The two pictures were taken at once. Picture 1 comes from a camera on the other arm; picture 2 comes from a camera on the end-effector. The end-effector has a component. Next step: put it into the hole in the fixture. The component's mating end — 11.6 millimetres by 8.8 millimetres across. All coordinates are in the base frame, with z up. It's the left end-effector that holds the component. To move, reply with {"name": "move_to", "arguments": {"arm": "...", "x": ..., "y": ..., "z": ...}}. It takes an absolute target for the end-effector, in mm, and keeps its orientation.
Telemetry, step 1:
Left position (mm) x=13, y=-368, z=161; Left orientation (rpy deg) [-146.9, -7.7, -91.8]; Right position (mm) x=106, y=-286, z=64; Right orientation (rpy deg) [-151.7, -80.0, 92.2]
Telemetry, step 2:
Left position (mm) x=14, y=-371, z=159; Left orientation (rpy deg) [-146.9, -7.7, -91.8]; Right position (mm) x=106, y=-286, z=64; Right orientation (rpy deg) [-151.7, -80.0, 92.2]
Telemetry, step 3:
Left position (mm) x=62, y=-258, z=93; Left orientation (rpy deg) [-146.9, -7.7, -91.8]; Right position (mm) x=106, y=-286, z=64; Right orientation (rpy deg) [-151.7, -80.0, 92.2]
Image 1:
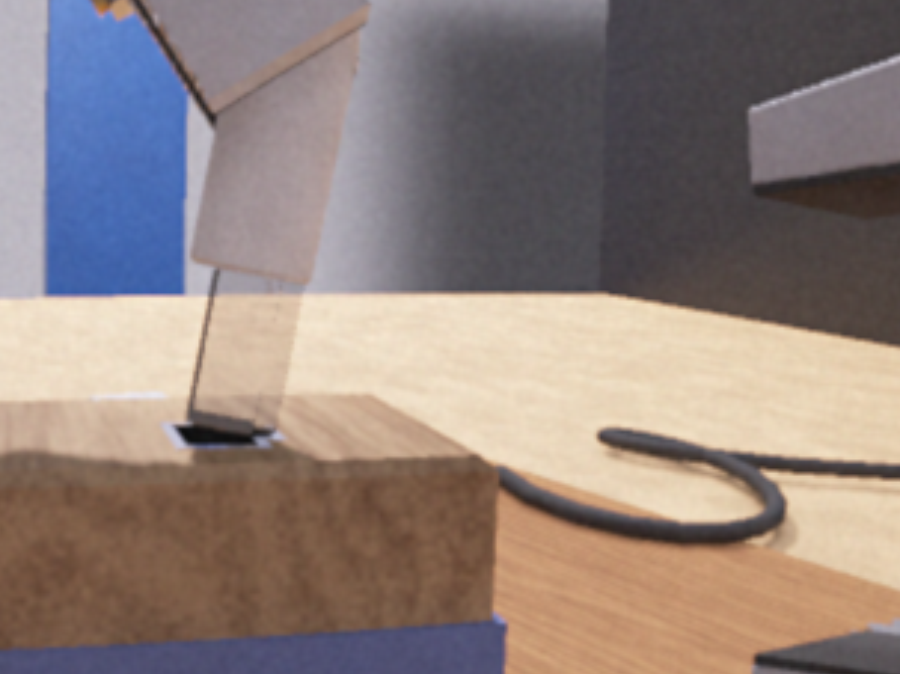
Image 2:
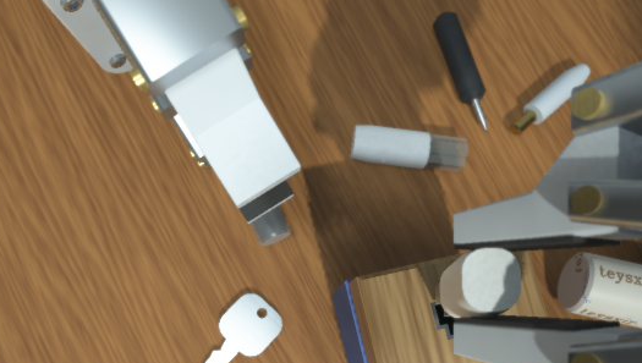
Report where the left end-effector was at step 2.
x=14, y=-371, z=159
